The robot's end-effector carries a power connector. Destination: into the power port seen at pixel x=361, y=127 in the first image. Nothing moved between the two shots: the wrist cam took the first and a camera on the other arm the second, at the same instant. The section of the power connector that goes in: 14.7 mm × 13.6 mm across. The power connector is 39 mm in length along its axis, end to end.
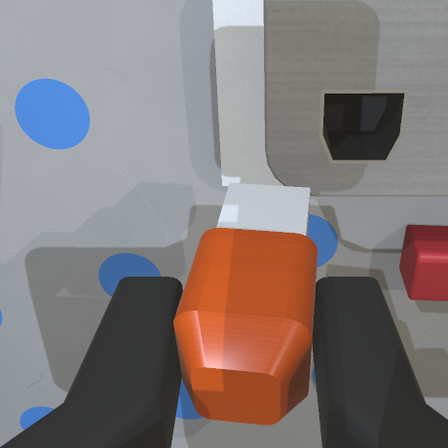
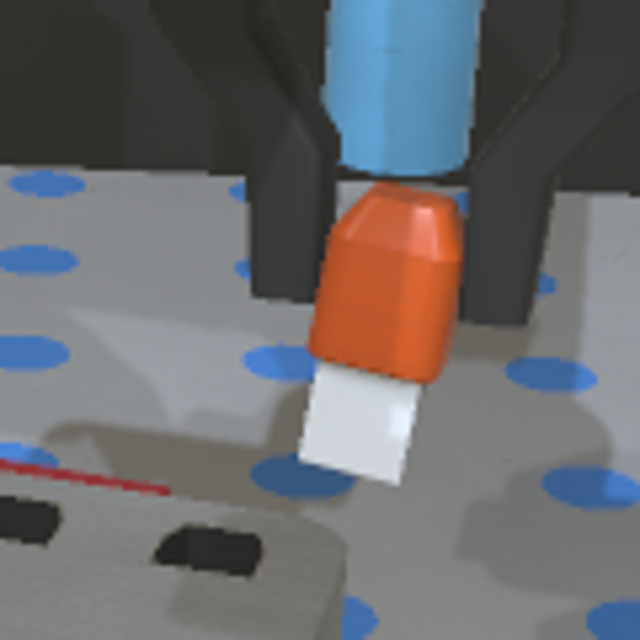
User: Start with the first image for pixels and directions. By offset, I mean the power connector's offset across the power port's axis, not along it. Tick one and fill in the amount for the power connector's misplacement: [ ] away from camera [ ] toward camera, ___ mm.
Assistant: Away from camera, 10.0 mm

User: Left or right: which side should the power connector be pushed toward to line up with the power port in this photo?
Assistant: right

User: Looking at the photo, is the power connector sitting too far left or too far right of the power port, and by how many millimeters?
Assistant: Too far left, 19.4 mm

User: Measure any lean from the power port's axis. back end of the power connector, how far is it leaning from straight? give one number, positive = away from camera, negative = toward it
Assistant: +7°

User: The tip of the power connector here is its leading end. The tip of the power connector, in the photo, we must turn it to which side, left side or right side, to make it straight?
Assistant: left

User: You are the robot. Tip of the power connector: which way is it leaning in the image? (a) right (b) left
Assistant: a
